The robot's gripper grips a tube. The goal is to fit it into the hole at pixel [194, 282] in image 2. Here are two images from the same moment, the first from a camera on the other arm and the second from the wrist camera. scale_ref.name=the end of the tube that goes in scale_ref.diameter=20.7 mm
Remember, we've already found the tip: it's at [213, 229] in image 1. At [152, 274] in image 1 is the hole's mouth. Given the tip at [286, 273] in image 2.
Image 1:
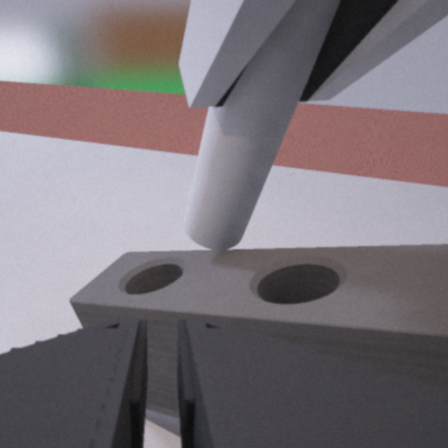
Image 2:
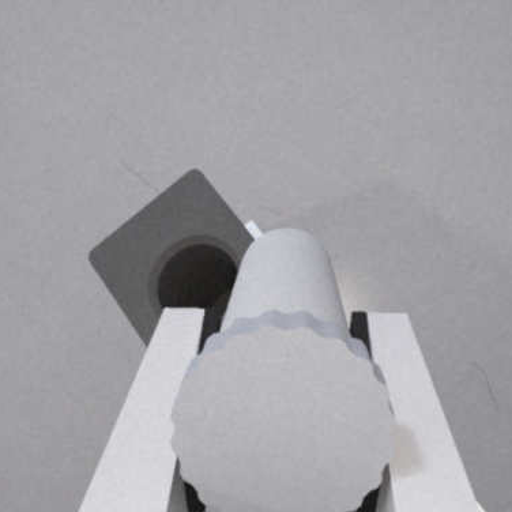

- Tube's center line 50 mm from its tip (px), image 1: [262, 72]
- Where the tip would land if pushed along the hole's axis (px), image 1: [217, 247]
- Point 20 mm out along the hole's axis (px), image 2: [160, 254]

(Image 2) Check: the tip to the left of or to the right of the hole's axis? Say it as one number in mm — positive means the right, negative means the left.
+24.8
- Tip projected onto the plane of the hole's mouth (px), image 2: [294, 282]

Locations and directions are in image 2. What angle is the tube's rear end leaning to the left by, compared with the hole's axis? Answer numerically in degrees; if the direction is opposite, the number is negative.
-12

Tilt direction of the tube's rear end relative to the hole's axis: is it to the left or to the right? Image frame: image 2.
Right

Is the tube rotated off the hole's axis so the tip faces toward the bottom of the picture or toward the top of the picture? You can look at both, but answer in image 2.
Up

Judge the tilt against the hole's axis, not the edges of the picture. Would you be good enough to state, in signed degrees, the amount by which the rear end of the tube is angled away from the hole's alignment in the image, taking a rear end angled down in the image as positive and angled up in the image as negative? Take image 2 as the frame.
+32°
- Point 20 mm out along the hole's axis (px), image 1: [132, 220]

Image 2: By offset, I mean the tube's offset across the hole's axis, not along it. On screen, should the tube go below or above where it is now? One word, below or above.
above

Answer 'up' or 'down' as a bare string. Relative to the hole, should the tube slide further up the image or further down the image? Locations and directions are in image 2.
up

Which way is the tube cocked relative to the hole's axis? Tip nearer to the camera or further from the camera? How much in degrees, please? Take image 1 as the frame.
Further, 28 degrees

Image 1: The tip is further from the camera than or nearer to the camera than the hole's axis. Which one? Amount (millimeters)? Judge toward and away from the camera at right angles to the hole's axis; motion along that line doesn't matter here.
Further, 5.2 mm
